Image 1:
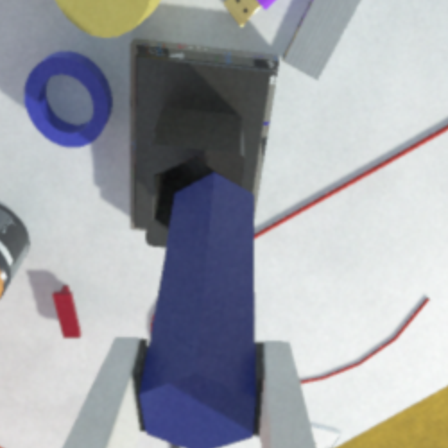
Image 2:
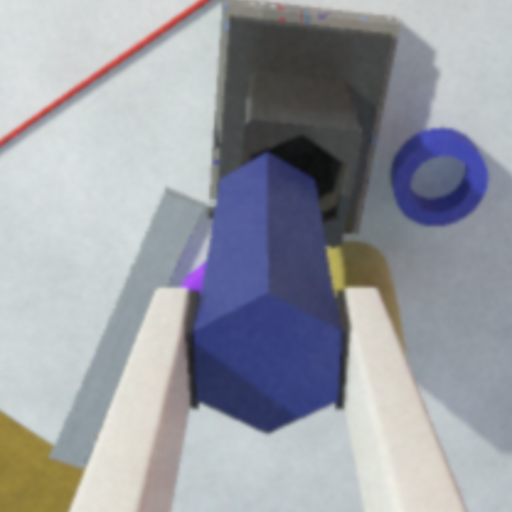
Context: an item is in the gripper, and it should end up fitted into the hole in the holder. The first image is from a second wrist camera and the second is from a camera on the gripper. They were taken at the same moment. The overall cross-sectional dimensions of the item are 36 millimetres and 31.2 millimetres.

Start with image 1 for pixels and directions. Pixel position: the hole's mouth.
x=192, y=202

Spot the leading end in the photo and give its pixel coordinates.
x=214, y=214

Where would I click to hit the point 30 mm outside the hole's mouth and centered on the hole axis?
x=187, y=234

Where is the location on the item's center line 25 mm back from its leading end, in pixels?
x=211, y=250

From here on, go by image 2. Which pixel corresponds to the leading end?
x=267, y=205

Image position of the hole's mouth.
x=295, y=187

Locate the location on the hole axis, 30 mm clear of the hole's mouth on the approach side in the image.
x=297, y=227

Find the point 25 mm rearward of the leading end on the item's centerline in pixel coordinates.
x=267, y=232

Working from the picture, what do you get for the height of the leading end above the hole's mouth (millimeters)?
13.3

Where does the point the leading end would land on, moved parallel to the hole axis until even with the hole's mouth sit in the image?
x=267, y=189

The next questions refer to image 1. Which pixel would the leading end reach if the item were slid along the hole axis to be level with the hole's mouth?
x=215, y=201

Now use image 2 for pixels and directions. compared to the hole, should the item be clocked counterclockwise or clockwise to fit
clockwise

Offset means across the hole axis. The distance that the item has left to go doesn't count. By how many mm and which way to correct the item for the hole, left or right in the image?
9.9 mm right

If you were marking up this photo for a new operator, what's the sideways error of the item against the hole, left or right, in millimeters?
Left, 9.9 mm

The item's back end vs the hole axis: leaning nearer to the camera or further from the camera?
Nearer

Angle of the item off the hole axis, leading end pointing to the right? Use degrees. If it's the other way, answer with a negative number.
-1

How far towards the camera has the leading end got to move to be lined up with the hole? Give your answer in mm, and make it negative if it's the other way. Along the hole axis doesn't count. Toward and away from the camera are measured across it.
+0.6
